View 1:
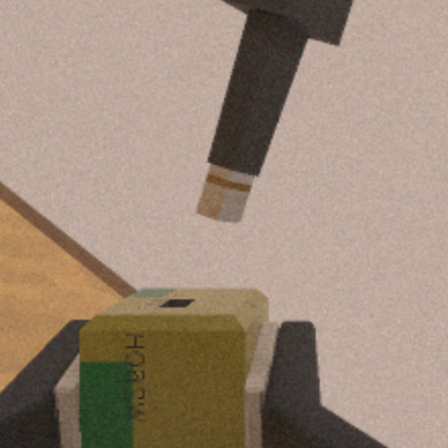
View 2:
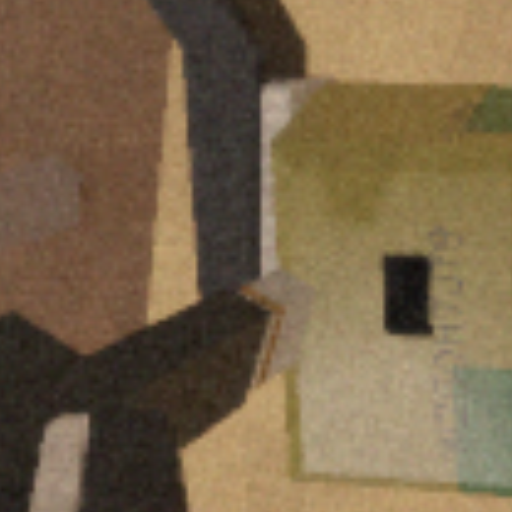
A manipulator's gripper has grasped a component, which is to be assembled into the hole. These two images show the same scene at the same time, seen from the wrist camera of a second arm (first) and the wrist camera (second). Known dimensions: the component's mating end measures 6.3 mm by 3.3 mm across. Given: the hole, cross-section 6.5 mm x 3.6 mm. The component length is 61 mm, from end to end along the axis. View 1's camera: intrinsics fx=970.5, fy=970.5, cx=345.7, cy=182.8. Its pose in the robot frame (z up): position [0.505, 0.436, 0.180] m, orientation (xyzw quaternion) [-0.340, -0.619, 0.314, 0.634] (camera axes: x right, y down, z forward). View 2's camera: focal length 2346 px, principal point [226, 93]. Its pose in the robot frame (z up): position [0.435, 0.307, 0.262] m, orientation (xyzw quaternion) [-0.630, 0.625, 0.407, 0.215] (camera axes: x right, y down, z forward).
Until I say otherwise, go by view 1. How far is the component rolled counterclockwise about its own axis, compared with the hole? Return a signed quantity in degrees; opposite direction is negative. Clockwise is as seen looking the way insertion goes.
-21
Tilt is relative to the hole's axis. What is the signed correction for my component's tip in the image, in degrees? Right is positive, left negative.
18°
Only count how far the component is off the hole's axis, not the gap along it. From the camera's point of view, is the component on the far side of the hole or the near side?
The near side
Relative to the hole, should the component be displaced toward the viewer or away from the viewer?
Away from the viewer
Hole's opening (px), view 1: [177, 303]
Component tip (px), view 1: [217, 218]
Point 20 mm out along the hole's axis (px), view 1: [176, 151]
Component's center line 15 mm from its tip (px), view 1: [253, 107]
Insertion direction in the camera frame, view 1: [0.00, 1.00, 0.02]
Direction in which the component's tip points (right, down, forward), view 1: [-0.30, 0.95, 0.02]
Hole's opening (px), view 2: [407, 295]
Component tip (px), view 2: [289, 314]
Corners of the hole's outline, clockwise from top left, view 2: [381, 252], [429, 254], [432, 337], [385, 335]
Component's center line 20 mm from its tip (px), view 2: [117, 417]
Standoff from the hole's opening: 11.4 mm
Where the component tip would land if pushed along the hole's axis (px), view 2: [330, 260]
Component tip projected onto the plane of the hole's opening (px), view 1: [218, 306]
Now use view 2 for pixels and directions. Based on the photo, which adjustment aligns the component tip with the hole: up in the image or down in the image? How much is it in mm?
2.1 mm down
